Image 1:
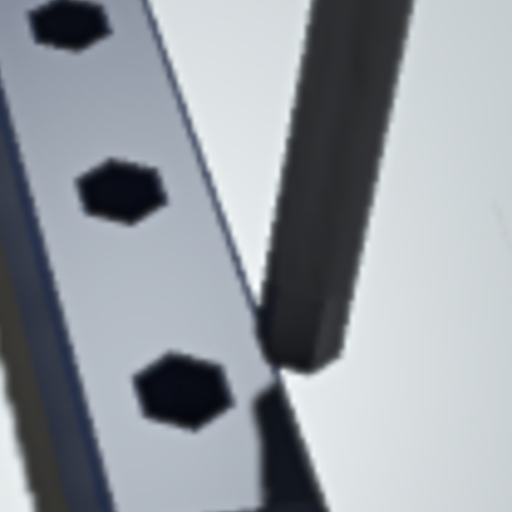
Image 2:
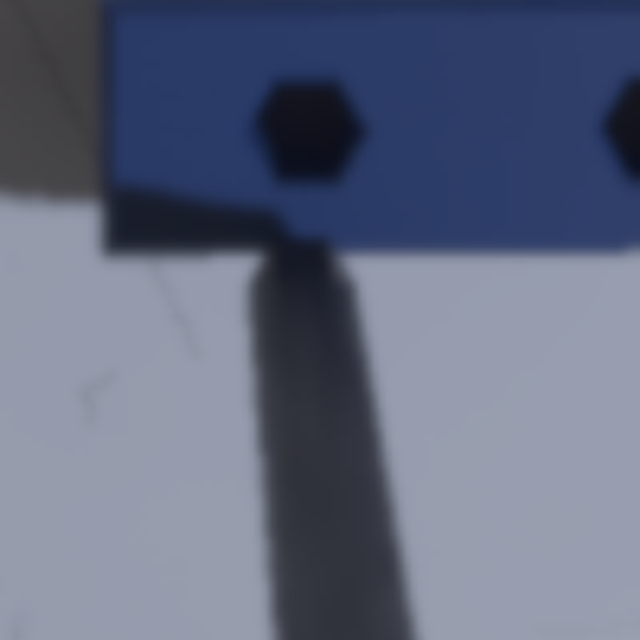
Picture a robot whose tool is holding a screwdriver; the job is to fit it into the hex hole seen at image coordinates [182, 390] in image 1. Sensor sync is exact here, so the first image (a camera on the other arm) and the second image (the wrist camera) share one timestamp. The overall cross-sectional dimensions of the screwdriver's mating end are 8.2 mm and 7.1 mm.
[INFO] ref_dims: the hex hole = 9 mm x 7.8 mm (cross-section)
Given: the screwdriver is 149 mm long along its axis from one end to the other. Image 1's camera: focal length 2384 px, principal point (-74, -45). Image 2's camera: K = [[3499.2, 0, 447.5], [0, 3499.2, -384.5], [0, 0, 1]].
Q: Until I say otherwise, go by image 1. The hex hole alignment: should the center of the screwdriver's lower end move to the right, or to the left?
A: left

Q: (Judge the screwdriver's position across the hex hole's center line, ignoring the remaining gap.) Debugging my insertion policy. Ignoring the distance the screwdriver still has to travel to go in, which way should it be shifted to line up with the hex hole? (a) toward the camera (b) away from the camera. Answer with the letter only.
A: a

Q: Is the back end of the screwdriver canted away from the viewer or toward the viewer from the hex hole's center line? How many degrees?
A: 4° away

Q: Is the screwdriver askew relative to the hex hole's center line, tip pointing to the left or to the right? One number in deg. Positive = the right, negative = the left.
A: -4

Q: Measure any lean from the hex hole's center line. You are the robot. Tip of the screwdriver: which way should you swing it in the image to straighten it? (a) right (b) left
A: a

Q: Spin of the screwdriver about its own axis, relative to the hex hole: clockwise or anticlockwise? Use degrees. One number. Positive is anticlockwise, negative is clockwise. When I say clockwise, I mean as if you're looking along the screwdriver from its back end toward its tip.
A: 1

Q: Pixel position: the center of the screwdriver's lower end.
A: (296, 349)

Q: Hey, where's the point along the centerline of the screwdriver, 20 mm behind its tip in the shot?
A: (328, 181)

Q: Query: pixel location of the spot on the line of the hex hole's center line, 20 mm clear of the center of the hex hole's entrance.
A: (192, 236)

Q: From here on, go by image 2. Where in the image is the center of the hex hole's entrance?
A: (304, 132)

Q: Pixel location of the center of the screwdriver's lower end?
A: (300, 281)

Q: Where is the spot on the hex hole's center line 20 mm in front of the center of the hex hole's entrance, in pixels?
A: (302, 192)

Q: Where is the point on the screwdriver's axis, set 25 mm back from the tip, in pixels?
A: (315, 406)

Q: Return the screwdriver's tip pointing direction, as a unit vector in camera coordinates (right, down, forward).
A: [-0.08, -0.15, 0.99]

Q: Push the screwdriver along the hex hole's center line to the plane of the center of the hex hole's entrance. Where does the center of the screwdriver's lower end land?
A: (300, 268)

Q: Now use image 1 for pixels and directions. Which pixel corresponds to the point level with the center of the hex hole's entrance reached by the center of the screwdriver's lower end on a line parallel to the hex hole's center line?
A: (293, 378)

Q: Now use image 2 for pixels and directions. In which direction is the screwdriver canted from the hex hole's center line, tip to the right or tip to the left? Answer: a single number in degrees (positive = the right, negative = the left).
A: -3
